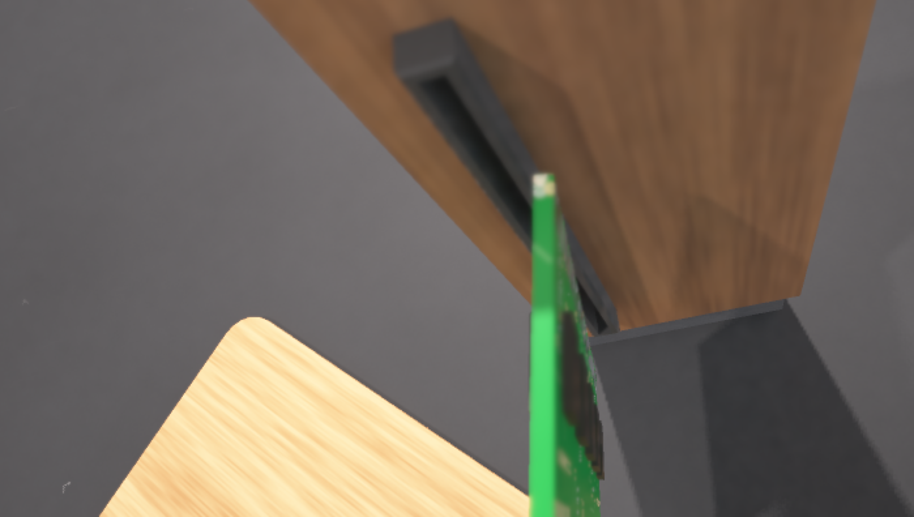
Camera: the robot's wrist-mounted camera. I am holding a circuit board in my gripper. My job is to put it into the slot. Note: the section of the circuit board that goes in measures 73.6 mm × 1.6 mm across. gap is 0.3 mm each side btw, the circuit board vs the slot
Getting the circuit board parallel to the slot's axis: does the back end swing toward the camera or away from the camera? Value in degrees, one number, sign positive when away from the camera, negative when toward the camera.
0
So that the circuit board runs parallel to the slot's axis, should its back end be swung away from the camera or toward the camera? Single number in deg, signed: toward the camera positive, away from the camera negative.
0
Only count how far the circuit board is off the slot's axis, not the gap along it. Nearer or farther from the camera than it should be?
farther
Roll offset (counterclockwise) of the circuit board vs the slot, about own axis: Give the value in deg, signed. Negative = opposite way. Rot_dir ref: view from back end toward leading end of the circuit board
-8
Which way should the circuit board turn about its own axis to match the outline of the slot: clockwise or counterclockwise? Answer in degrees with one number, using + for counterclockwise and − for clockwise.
8
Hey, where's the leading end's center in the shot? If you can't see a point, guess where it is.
(576, 309)
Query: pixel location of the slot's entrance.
(552, 256)
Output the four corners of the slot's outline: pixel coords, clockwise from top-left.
(422, 89), (450, 81), (611, 330), (598, 333)
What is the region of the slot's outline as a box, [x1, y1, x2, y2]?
[422, 81, 611, 333]
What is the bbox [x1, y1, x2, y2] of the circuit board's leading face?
[536, 181, 595, 371]
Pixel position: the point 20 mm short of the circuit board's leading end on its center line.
(579, 474)
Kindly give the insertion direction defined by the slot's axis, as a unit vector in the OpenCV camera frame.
[-0.12, -0.87, 0.48]
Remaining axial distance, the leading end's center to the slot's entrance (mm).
3.9 mm
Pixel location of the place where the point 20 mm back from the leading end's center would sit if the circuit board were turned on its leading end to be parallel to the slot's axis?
(602, 472)
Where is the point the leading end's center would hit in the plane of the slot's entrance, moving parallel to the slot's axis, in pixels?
(572, 282)
